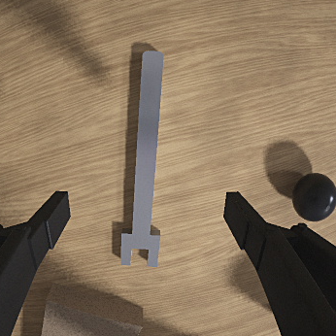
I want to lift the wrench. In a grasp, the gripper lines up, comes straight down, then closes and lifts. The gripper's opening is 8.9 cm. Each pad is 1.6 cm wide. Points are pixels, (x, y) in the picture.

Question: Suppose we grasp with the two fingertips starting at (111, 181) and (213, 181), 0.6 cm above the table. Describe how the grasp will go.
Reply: It's held firmly, and lifts cleanly.
